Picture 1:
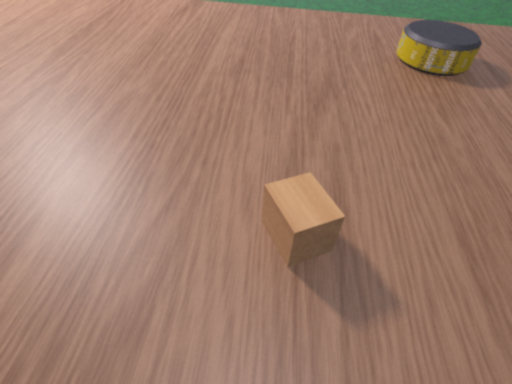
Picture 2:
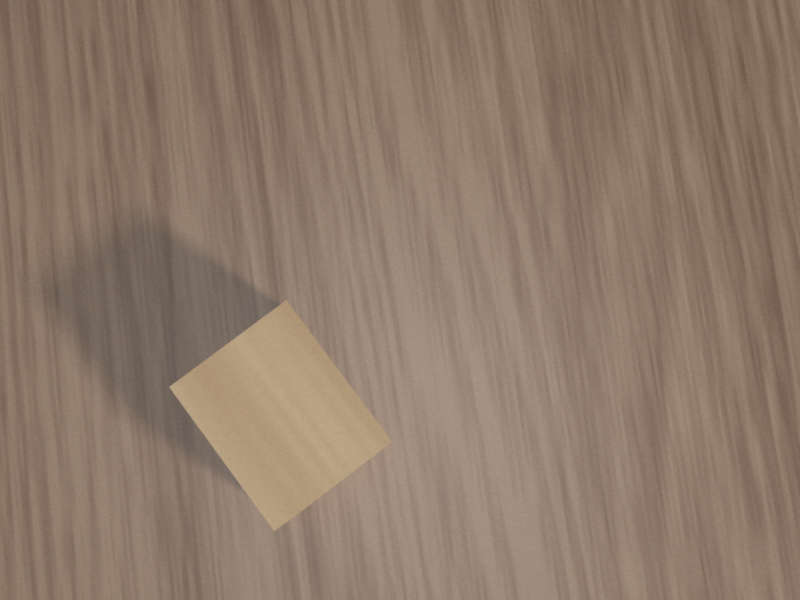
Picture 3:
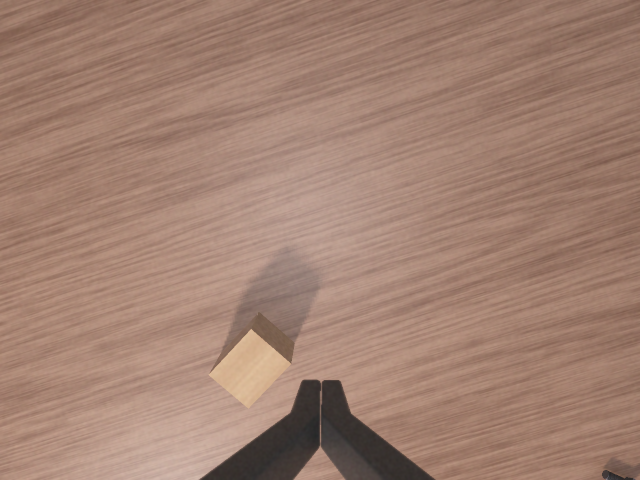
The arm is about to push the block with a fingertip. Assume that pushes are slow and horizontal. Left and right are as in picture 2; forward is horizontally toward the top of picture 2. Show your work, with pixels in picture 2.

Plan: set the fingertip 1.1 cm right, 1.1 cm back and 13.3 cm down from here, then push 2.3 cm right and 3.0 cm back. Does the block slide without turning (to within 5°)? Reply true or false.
Center of mass: (287, 416)
Path: (149, 236) to (251, 373)
The line of the push goes through the center of mass.
That leaves almost no lever to turn it.
Answer: true
